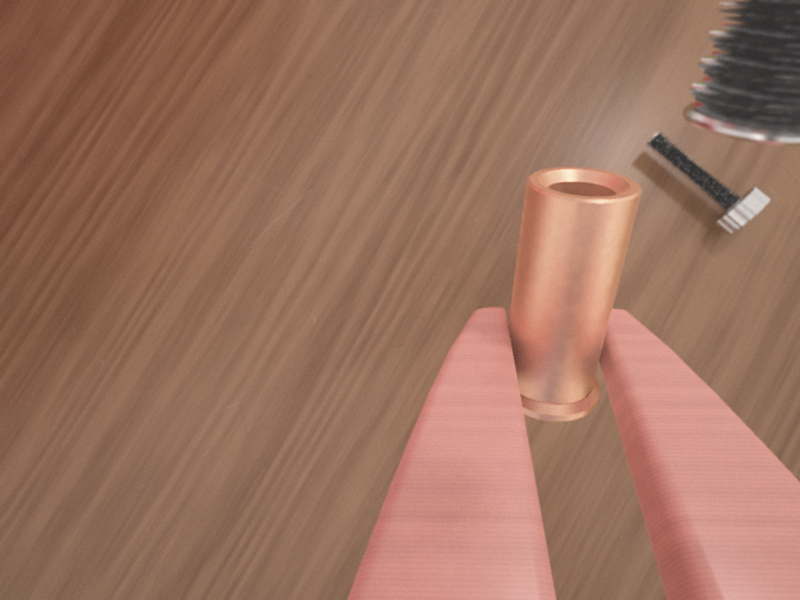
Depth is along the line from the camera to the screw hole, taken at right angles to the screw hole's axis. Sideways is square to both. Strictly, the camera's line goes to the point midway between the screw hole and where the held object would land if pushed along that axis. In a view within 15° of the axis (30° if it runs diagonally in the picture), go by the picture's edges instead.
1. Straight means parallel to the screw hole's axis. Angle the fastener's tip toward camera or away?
toward
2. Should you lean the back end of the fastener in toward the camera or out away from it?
away
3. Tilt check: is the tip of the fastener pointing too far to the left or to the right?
left
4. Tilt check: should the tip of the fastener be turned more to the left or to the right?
right
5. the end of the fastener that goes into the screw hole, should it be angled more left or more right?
right
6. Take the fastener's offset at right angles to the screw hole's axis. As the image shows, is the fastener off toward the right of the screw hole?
Yes
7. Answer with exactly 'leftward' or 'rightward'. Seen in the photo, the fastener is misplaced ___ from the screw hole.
rightward
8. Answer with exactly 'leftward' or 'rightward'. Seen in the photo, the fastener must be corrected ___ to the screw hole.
leftward
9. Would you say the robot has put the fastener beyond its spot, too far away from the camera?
No
